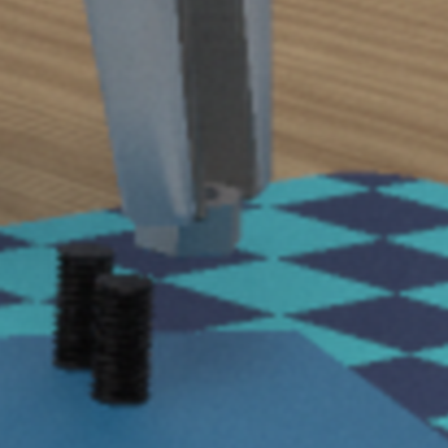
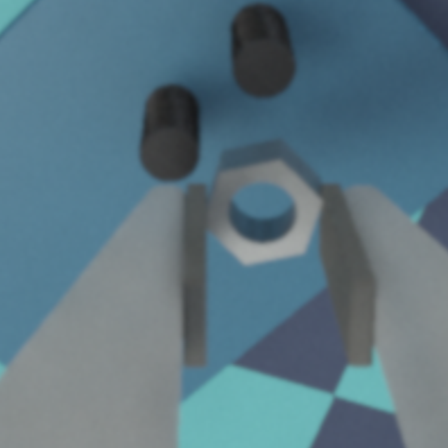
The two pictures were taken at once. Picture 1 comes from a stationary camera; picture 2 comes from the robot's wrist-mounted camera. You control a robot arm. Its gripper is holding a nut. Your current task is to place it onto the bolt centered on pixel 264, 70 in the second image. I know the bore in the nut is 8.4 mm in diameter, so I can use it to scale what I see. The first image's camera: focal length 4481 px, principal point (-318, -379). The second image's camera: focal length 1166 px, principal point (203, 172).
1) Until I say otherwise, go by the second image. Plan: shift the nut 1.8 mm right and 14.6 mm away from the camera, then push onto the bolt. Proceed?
Not yet. That move goes the wrong way. Swing the nut's tail end 3 deg right, pivoting on its leading end. Move the nut 1.8 mm right and 14.6 mm towards the camera. Then push it straight on.
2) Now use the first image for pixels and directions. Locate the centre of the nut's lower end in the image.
(187, 243)
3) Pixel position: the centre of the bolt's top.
(86, 249)
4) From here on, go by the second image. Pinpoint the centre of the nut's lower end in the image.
(263, 188)
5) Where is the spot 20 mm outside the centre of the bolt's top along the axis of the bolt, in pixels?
(273, 134)
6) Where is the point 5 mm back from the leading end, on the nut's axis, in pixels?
(262, 206)
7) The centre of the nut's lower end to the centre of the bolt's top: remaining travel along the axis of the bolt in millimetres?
3.1 mm
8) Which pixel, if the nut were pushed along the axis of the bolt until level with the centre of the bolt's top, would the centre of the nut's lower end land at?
(262, 178)
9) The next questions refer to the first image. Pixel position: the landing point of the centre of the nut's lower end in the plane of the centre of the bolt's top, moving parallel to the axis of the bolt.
(186, 266)
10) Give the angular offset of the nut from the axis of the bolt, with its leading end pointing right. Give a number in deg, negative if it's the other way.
2
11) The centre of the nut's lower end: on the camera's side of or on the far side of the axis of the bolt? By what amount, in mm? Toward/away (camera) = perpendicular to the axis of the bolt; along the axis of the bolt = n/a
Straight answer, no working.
camera's side, 6.3 mm
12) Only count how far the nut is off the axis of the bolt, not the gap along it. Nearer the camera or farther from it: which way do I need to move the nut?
Farther from it.
